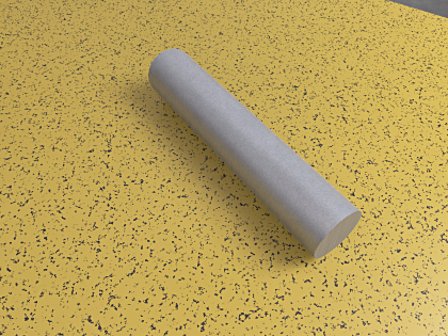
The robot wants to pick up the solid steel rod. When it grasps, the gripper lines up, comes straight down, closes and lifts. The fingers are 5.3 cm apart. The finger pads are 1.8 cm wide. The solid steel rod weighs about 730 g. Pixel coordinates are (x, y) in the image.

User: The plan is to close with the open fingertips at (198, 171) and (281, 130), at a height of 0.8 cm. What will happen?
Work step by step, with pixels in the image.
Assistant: Way in: clear.
The fingers overlap it by 2.1 cm from their tips.
Width at the pads: 2.9 cm
Once gripped, the pads press on it about 5° from head-on.
Weight: about 730 g
Center of mass: (241, 141), 0.0 cm horizontally from the middle of where it's gripped
The pads can hold that.
Answer: It's held firmly, and lifts cleanly.
